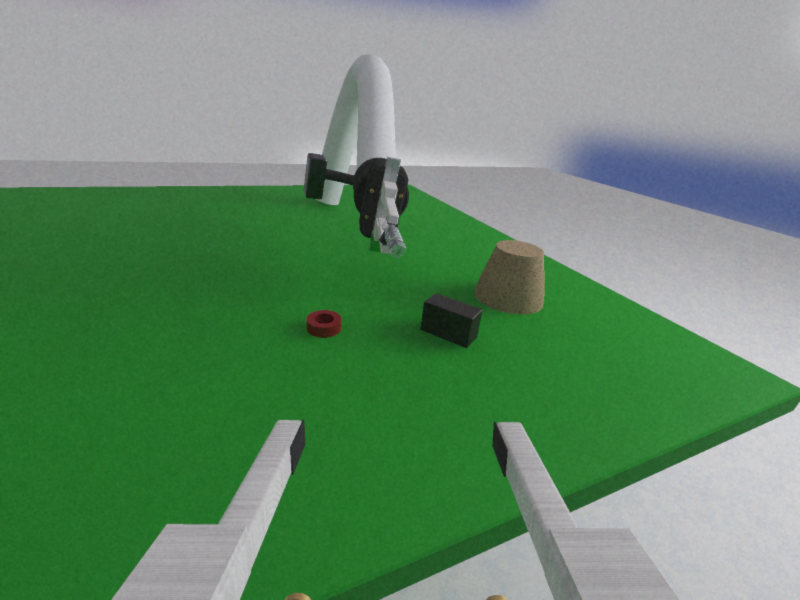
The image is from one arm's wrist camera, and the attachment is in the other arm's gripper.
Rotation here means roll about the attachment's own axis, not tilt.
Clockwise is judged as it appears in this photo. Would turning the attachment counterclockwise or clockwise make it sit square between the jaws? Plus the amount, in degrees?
Counterclockwise, 18°
